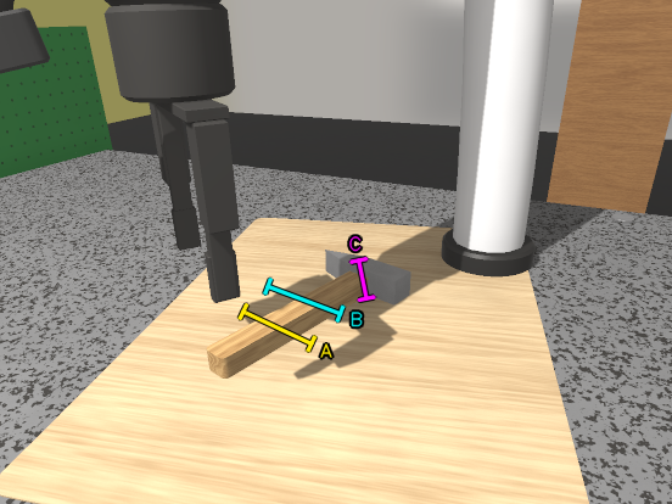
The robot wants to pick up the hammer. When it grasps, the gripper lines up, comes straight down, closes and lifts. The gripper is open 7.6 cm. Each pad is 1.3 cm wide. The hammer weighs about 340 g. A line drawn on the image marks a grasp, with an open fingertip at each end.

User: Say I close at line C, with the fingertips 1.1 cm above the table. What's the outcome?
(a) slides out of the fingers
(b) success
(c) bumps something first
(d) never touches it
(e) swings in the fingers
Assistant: b
